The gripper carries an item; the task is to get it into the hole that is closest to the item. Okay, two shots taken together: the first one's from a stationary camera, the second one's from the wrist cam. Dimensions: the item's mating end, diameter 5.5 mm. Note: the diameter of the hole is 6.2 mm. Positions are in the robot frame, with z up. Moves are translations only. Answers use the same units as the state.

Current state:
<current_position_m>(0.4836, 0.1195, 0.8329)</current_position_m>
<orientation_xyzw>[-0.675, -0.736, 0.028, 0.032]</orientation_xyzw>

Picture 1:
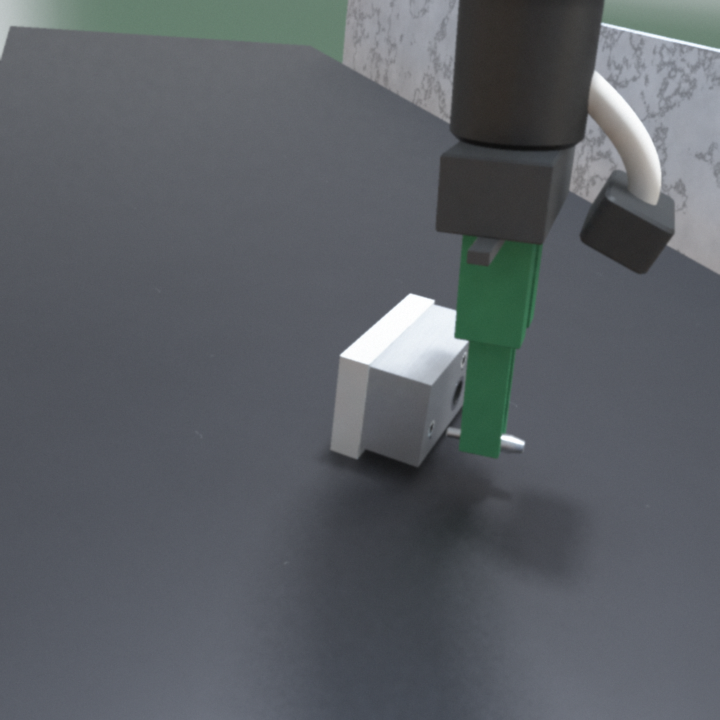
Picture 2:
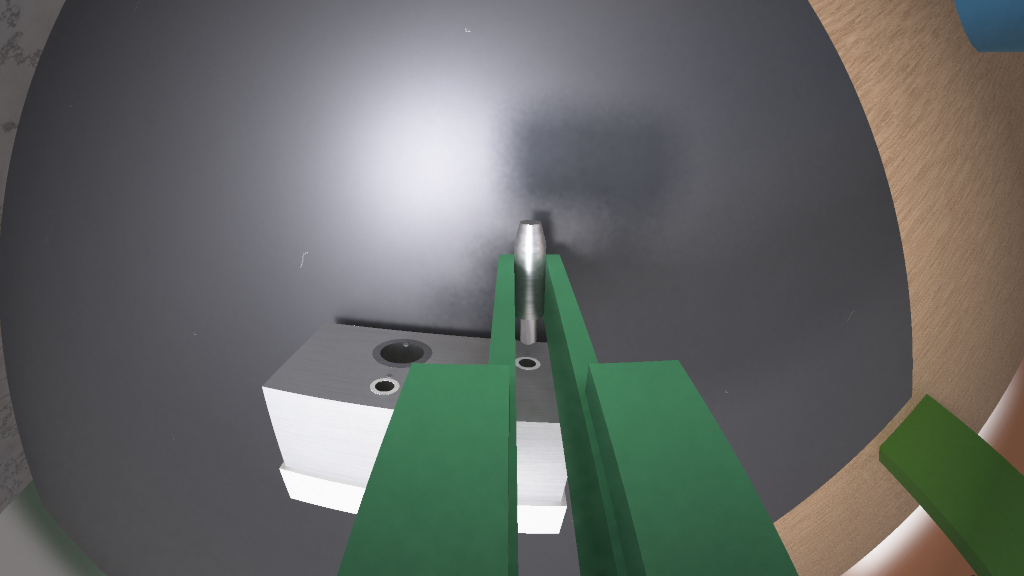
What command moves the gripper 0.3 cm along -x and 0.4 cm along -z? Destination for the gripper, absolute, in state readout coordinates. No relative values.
(0.4806, 0.1195, 0.8289)
